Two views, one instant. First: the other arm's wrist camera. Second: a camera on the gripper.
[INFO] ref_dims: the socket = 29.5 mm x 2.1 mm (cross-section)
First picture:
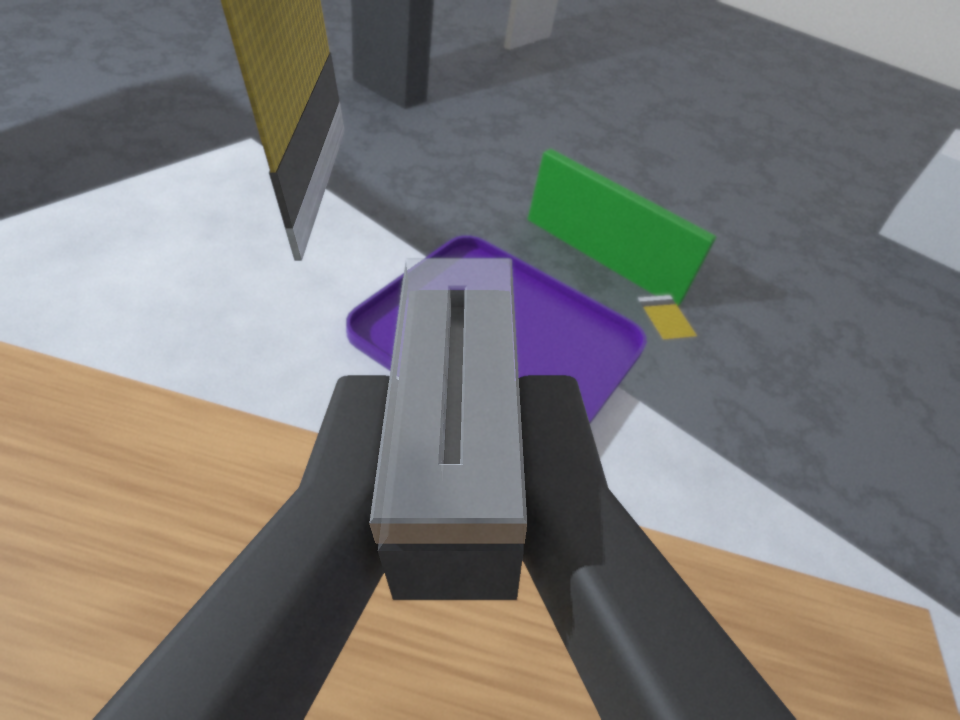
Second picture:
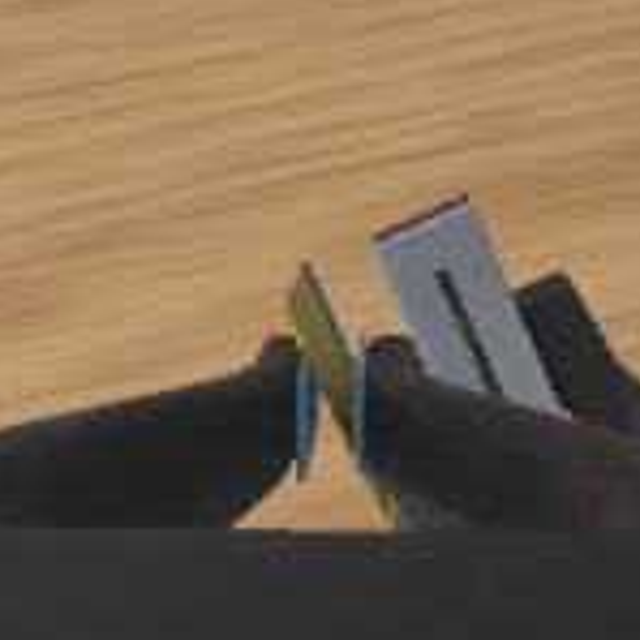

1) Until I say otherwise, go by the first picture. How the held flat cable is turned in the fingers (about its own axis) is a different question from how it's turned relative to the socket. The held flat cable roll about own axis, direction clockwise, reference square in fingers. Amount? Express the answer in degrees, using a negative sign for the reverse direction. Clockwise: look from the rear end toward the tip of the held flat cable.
-25
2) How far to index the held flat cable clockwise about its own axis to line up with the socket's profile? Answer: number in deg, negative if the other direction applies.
0
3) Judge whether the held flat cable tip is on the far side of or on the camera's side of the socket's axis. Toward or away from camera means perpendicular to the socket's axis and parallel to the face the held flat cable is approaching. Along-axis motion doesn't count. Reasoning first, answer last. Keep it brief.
Tip at (323, 186), socket at (454, 363)
Gap along the axis ≈ 17.7 mm
Pushed straight in, it lands at (347, 298)
Its miss has a component of 78.2 px away from the camera
Scale that way ≈ 5.19 px/mm
Offset = 78.2 / 5.19 = 15.1 mm
=> far side
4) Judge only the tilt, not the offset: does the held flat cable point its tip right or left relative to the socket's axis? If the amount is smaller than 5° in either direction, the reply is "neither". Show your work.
Tip at (323, 186)
10 mm back along its center line: (304, 103)
If it were straight, that would be at (304, 103)
The difference has a component of 0.3 px right
At about 9.63 px/mm, that's 0.3 / 9.63 = 0.0 mm
Its rear end leans asin(0.0 / 10) = 0° that way
=> neither
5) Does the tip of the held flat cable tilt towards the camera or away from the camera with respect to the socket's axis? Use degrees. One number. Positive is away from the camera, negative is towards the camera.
0
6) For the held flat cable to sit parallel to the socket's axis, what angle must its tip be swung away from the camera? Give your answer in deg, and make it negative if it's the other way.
0
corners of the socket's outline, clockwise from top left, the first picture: (450, 287), (464, 287), (460, 462), (440, 462)
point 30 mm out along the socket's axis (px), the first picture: (443, 138)
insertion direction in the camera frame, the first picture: [0.00, 0.67, 0.74]
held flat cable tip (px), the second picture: (349, 350)
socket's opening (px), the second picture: (482, 361)
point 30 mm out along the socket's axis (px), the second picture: (493, 404)
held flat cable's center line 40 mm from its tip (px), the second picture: (339, 414)
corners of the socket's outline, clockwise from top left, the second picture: (435, 274), (448, 268), (528, 447), (515, 452)
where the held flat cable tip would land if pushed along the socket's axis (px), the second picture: (352, 329)
